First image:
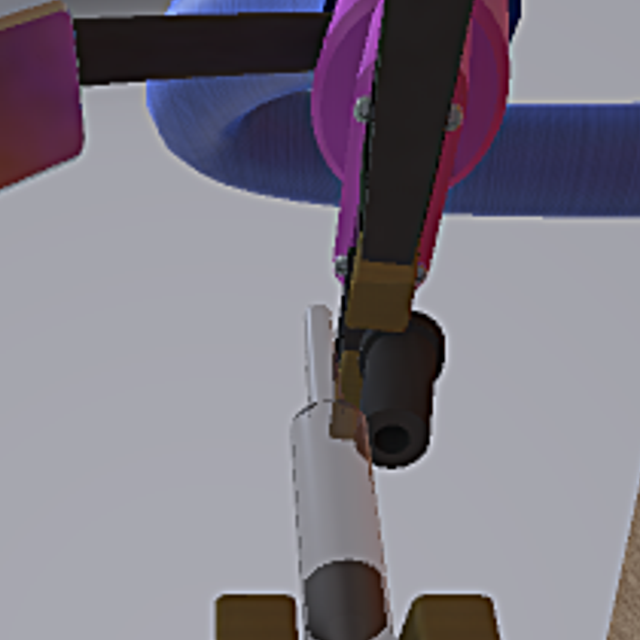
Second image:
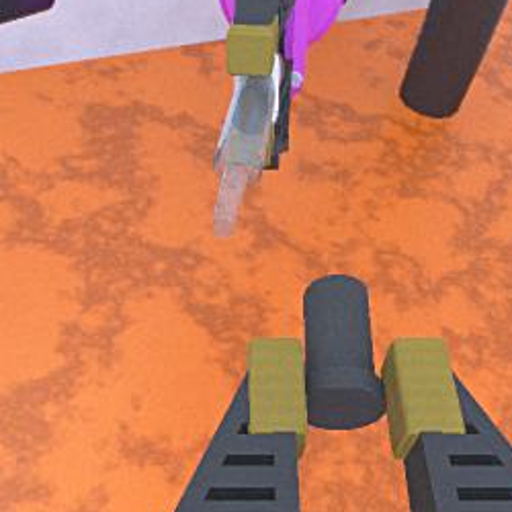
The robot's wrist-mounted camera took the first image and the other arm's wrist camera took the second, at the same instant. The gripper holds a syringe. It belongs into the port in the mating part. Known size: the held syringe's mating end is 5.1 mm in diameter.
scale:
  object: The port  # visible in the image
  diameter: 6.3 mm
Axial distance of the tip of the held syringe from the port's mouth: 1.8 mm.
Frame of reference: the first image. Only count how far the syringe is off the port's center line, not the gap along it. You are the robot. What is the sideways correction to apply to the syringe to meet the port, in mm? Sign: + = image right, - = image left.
+15.2 mm
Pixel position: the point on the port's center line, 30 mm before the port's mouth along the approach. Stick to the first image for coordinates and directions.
[377, 566]
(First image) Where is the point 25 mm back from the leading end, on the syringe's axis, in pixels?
[328, 433]
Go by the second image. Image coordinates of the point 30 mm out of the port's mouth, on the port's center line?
[330, 196]
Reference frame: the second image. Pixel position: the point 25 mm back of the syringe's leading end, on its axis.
[238, 164]
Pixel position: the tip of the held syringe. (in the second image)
[222, 228]
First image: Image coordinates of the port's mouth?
[391, 439]
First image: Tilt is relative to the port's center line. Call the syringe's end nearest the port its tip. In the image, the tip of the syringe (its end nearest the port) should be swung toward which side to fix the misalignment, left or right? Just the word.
right
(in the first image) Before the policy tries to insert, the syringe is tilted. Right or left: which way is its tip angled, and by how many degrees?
Left, 11 degrees
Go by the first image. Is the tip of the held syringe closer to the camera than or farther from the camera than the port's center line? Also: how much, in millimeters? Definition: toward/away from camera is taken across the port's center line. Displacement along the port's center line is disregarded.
22.7 mm closer
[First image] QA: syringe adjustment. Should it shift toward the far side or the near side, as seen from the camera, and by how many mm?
Far side, 22.7 mm
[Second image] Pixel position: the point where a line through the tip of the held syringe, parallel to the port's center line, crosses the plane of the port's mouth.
[222, 235]
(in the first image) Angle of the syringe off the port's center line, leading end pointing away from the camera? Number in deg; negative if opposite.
-4
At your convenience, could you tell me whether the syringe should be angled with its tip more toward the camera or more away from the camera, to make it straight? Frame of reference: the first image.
Away
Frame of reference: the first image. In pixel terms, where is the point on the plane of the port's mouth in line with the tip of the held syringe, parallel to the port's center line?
[318, 309]
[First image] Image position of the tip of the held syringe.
[317, 316]
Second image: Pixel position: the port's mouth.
[335, 296]
